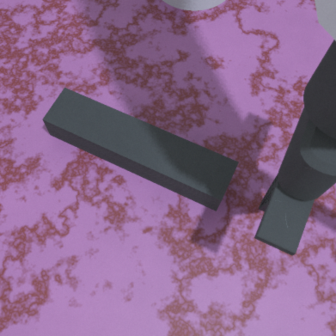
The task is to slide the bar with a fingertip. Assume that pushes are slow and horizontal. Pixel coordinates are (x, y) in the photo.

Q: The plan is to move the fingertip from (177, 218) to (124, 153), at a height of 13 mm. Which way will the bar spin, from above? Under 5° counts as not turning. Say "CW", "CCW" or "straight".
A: straight
